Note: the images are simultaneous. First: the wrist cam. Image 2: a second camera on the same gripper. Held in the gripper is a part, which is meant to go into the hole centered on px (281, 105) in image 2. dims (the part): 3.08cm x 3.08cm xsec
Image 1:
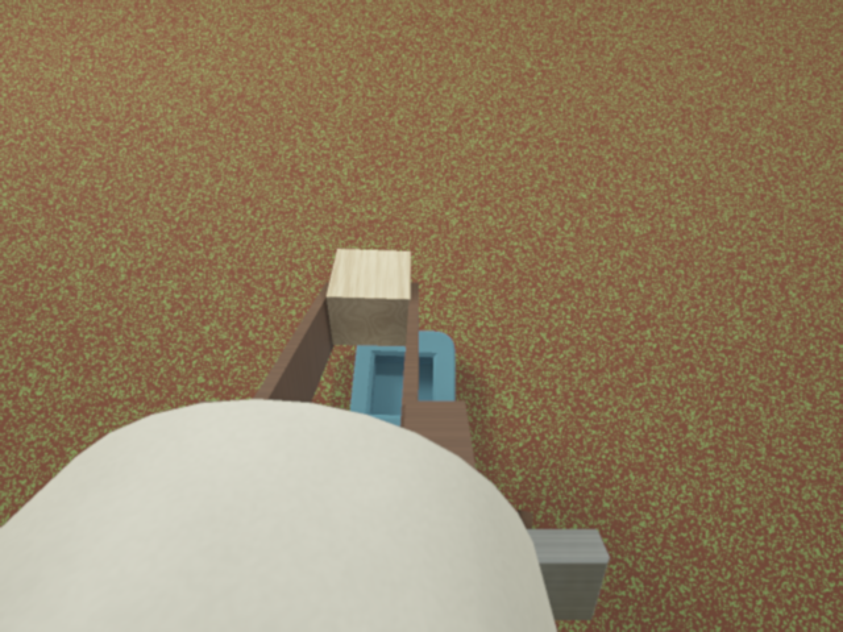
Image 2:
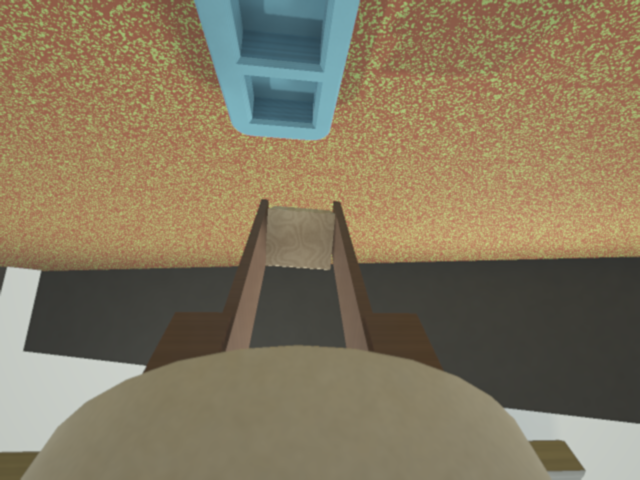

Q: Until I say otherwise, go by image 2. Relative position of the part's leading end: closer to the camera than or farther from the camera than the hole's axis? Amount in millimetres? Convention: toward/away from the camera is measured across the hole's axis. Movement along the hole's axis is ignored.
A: farther, 14.4 mm
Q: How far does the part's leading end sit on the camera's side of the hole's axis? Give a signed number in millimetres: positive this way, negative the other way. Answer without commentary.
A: -14.4
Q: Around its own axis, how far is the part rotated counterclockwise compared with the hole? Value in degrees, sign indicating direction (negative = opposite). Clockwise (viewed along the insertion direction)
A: 2
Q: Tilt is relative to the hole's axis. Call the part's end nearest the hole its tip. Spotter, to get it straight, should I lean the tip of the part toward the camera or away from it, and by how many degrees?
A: Away from the camera, 22°
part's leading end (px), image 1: [373, 320]
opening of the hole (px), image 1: [402, 383]
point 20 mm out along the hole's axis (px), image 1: [401, 372]
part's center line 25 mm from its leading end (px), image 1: [371, 275]
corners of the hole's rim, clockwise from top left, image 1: [374, 353], [433, 356], [432, 415], [369, 413]
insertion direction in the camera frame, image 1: [-0.02, 0.43, 0.90]
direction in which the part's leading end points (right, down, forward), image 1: [-0.05, 0.73, 0.69]
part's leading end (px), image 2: [302, 209]
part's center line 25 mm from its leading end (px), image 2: [298, 257]
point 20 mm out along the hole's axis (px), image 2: [279, 141]
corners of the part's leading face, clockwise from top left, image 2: [268, 208], [274, 205], [330, 210], [335, 214]
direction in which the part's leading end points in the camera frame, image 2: [0.08, -0.99, -0.15]
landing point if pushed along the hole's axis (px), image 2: [306, 124]
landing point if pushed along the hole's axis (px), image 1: [380, 357]
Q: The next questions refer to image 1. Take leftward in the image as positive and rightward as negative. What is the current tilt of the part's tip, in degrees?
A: 5°
